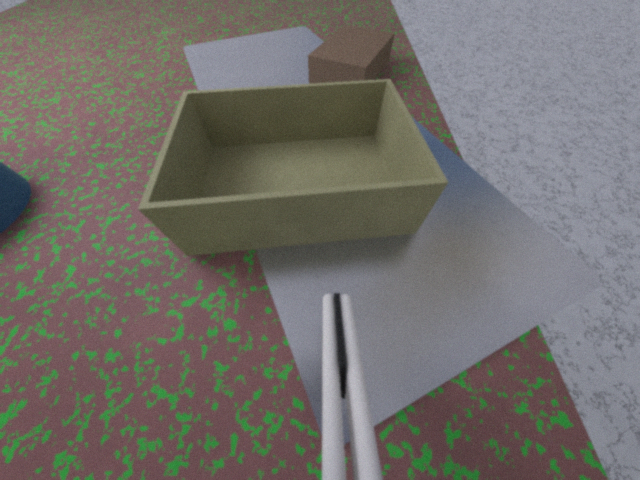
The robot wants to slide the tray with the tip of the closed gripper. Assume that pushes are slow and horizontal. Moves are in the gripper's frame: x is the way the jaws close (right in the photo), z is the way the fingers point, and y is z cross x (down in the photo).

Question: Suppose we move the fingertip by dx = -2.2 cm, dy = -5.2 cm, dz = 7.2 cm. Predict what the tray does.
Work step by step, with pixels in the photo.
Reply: The push goes from [336, 306] to [301, 176].
In the photo, it goes mostly up.
The center of mass is at [297, 168]. Projected to the push's height, it's at [295, 151].
The push's line passes through the center of mass.
Pushing up, through the center of mass, slides it with almost no turn.
Answer: It slides along with almost no turn.

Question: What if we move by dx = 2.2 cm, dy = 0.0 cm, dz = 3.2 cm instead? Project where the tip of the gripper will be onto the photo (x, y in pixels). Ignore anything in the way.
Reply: [369, 272]

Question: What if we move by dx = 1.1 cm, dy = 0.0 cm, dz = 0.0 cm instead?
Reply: [358, 306]

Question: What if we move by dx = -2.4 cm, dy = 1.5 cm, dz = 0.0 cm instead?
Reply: [287, 329]
